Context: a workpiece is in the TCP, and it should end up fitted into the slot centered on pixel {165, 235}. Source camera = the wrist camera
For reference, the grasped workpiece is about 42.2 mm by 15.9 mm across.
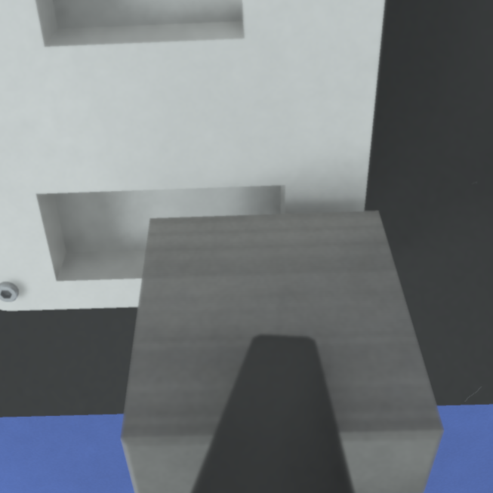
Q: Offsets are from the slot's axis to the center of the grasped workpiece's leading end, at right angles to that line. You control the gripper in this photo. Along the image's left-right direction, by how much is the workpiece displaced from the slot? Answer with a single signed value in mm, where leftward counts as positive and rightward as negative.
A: -19.3 mm
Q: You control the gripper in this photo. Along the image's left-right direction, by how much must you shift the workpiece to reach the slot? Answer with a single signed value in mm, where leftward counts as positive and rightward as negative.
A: +19.3 mm
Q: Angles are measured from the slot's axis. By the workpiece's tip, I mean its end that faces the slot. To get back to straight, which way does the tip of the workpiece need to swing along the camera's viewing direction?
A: Away from the camera
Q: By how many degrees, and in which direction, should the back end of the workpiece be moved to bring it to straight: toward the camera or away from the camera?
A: 7°, toward the camera
